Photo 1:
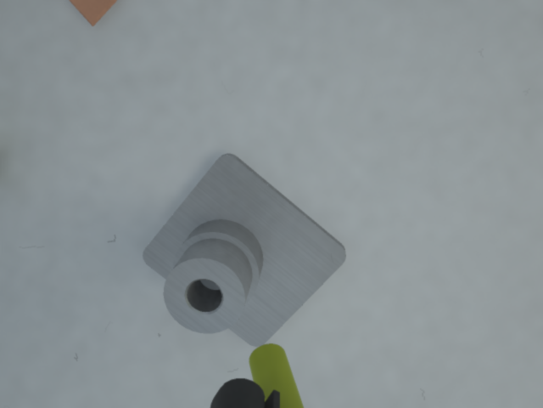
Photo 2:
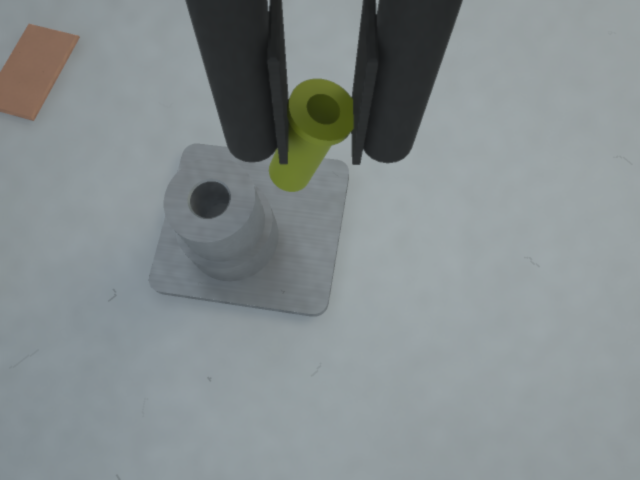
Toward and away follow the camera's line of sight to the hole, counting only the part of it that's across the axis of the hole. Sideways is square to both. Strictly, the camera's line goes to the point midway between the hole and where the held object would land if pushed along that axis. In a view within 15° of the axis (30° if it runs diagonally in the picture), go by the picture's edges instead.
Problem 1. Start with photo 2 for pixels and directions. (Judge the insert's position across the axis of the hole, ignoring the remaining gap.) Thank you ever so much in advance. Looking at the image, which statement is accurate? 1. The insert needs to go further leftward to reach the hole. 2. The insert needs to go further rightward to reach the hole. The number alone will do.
1
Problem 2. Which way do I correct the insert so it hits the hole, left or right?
left
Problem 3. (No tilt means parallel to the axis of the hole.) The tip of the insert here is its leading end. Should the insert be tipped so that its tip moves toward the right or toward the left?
Its tip should move toward the right.
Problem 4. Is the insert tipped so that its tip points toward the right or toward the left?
Its tip points toward the left.
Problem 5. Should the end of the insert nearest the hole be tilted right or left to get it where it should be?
right
